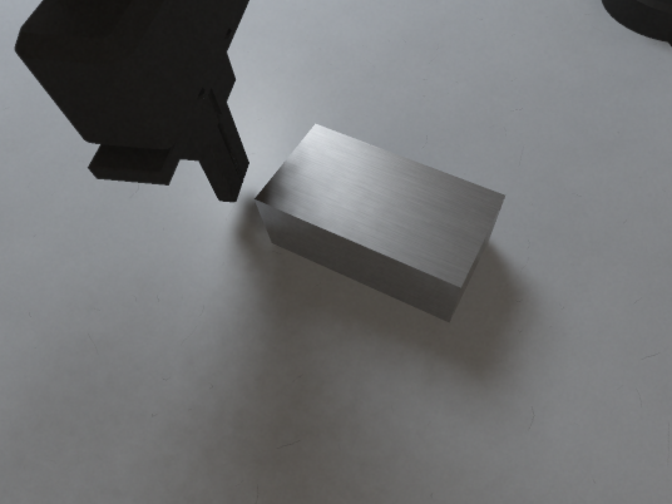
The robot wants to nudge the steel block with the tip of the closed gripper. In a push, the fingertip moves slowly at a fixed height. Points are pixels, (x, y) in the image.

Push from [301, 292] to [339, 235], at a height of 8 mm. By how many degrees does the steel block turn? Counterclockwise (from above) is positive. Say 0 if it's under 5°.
-28
